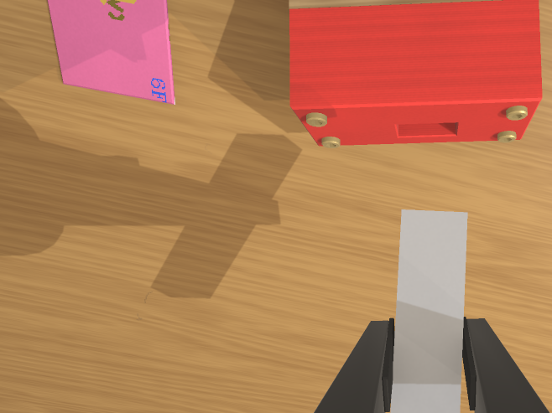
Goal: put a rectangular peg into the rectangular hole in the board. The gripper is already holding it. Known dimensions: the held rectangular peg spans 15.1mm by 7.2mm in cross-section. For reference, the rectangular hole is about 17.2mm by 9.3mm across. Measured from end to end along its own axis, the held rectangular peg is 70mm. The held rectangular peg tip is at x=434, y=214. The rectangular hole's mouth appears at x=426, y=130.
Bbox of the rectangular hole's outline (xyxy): [396, 123, 457, 137]
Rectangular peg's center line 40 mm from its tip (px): x=426, y=387
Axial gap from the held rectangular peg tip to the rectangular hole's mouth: 3.0 cm
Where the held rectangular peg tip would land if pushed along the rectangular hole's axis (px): x=431, y=91
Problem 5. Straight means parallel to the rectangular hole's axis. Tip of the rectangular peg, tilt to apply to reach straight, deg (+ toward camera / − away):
3.1°
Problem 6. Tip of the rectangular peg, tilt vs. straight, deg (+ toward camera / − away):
-3.1°
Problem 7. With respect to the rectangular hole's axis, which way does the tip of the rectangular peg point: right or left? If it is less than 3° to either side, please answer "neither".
Right
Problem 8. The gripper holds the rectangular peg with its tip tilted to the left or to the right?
The tip is tilted to the right.
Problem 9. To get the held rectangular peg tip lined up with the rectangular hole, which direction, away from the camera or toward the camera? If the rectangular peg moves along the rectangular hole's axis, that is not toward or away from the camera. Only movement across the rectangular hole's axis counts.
Away
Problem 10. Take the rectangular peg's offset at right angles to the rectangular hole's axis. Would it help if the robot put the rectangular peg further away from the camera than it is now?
Yes
